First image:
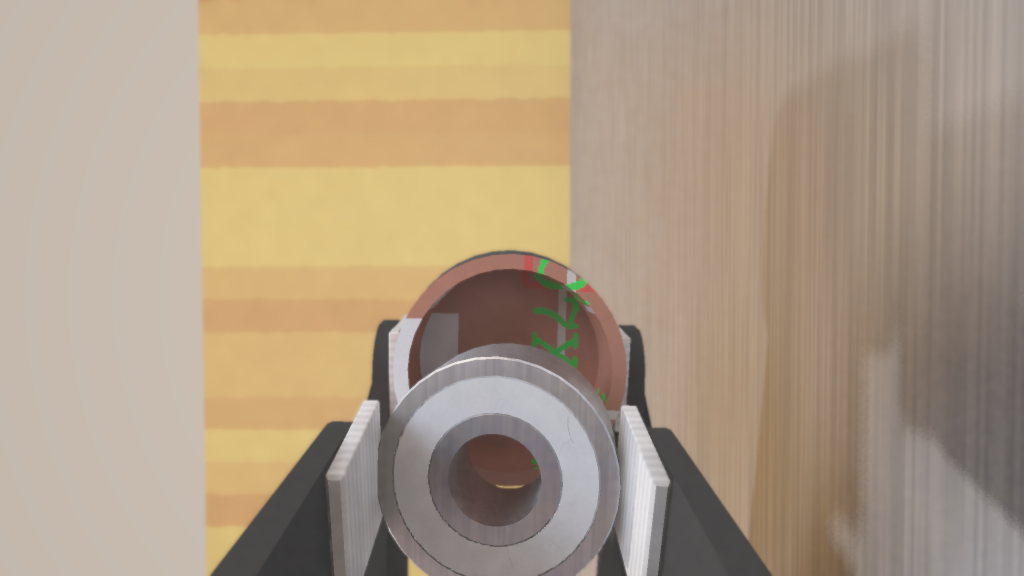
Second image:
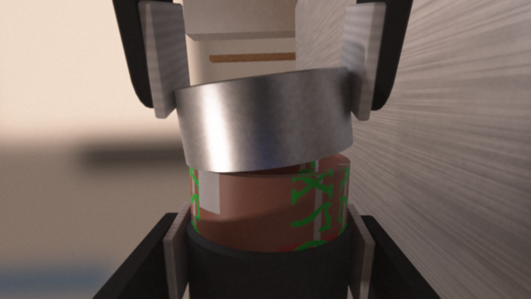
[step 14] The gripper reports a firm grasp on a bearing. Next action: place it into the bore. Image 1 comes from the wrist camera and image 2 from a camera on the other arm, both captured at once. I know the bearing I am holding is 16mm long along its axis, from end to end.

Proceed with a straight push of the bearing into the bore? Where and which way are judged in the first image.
No. Swing the bearing's back end 8 degrees right, pivoting on its leading end. Move the bearing 13 mm up in the image. Then guide it straight in.
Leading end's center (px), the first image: (507, 448)
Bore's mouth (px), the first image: (510, 371)
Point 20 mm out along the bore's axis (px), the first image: (511, 392)
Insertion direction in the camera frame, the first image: [-0.02, -0.04, 1.00]
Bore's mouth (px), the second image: (269, 157)
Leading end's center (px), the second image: (269, 148)
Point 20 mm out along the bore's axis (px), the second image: (270, 84)
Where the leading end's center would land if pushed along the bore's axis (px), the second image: (268, 168)
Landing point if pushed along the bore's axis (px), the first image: (507, 441)
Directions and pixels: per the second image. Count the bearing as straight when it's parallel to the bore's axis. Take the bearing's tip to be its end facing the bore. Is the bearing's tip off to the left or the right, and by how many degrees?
The right, 8°
